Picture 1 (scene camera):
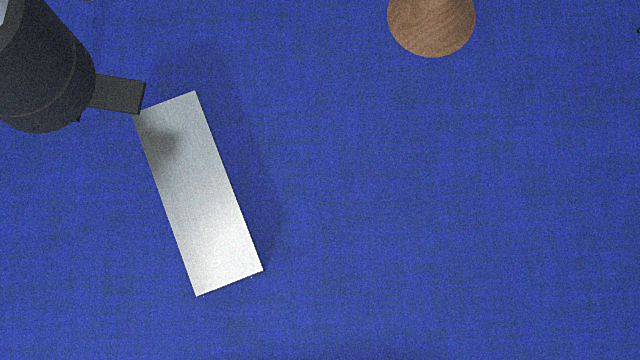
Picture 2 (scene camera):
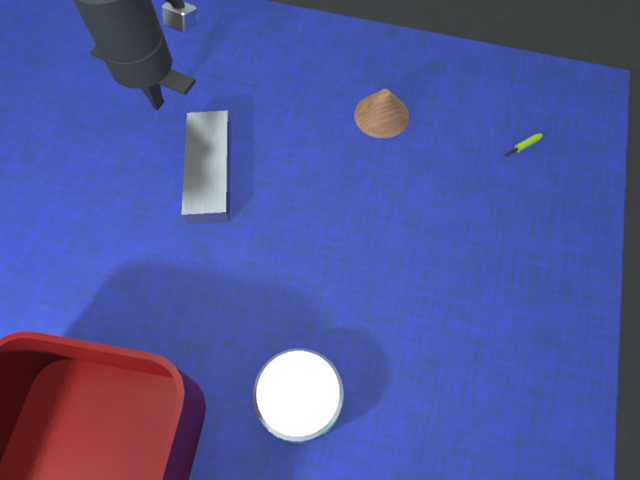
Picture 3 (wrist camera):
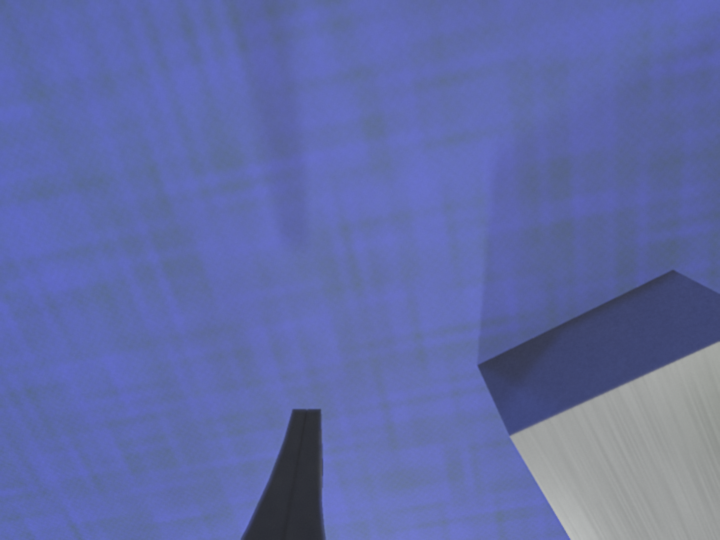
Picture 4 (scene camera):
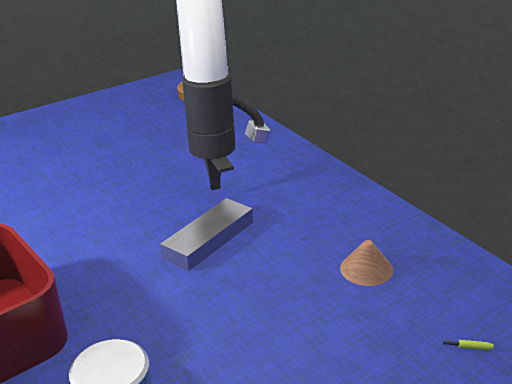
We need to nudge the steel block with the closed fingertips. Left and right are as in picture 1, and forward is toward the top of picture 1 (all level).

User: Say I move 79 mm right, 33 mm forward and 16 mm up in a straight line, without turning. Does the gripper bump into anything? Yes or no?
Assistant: No
